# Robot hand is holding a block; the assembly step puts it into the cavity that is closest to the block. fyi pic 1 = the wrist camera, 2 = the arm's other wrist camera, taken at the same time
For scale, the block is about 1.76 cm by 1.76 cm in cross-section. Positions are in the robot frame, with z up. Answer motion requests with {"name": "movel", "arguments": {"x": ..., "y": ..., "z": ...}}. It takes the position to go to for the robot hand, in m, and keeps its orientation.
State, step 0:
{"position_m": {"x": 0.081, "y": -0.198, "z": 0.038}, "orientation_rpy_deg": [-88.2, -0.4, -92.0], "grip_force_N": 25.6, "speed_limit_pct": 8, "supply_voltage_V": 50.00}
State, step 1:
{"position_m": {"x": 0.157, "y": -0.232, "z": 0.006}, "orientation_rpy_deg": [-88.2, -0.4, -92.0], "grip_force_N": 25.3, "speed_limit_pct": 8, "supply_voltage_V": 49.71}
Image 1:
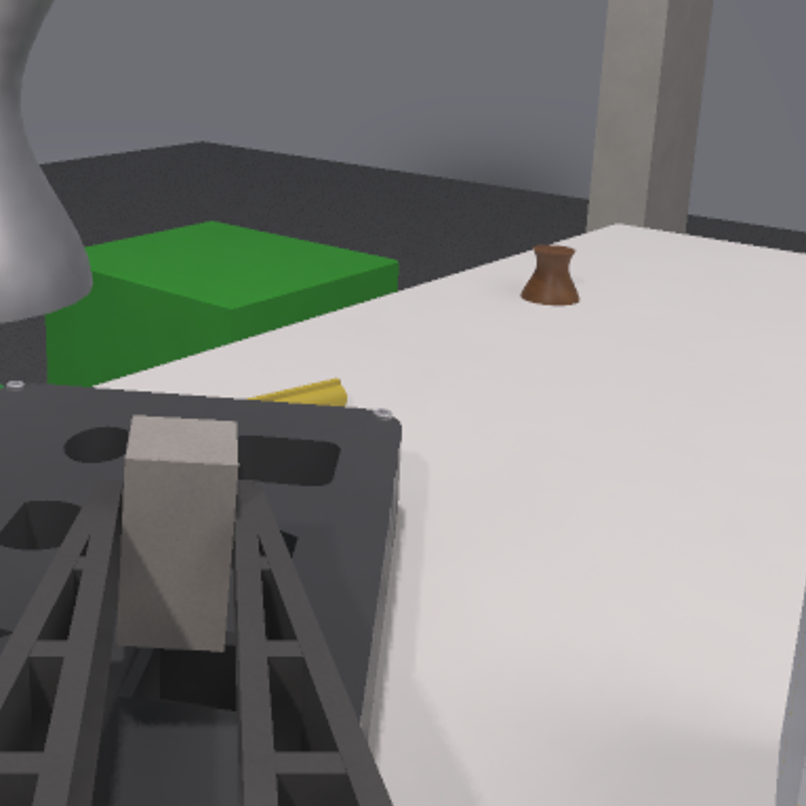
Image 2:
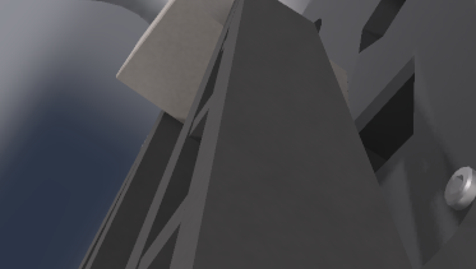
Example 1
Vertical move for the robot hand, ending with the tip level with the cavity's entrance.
{"name": "movel", "arguments": {"x": 0.157, "y": -0.232, "z": -0.002}}
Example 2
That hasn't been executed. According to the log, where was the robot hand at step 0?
{"x": 0.081, "y": -0.198, "z": 0.038}
